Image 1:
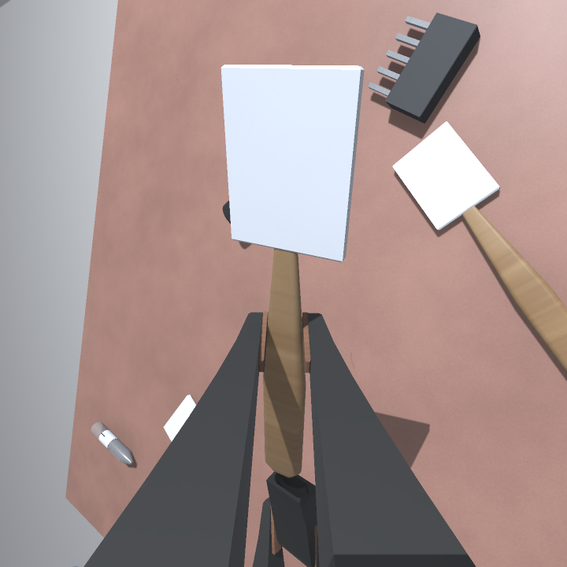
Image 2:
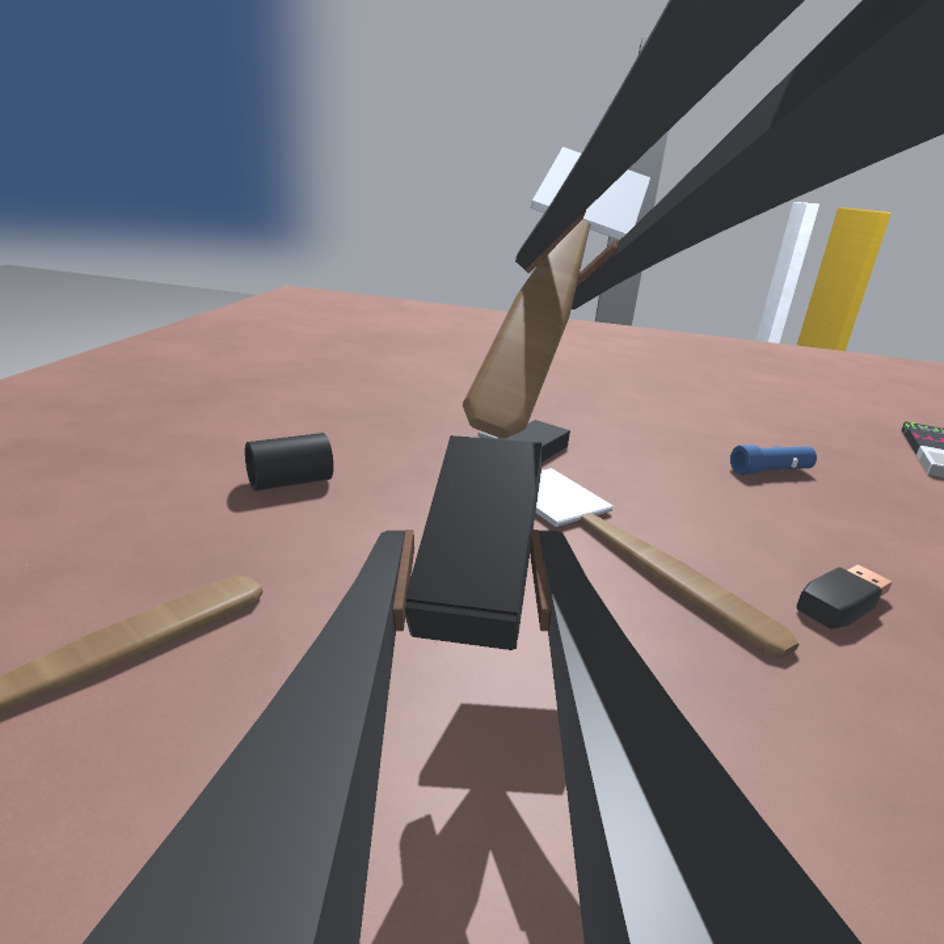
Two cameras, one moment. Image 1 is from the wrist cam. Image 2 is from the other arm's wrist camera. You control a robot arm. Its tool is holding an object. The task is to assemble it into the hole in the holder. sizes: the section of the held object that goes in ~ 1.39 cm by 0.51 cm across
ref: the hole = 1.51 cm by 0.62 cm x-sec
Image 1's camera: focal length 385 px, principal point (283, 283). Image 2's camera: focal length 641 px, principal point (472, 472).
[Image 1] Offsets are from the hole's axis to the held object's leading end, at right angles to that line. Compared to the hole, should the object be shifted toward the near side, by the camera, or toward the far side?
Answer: Toward the near side, 1.1 mm.
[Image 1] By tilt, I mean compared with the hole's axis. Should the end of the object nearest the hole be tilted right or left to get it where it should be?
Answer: right
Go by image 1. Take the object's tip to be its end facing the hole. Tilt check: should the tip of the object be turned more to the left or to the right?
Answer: right
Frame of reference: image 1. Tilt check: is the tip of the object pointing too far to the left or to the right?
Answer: left
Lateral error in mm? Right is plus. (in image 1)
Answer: -2.4 mm
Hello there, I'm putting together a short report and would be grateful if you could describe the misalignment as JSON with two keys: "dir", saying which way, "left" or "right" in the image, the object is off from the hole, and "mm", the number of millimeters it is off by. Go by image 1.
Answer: {"dir": "left", "mm": 2.4}
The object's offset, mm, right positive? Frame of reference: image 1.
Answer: -2.4 mm
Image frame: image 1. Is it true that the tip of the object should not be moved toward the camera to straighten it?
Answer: No
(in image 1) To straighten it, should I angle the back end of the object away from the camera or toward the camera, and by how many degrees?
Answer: Away from the camera, 6 degrees
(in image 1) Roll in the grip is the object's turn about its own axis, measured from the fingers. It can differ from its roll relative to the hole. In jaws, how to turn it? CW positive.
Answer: -25°
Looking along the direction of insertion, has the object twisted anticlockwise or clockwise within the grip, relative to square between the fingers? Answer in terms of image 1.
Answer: clockwise
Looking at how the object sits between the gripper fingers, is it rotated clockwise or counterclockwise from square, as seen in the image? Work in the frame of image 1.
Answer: Clockwise
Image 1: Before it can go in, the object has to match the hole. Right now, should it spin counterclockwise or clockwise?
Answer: clockwise
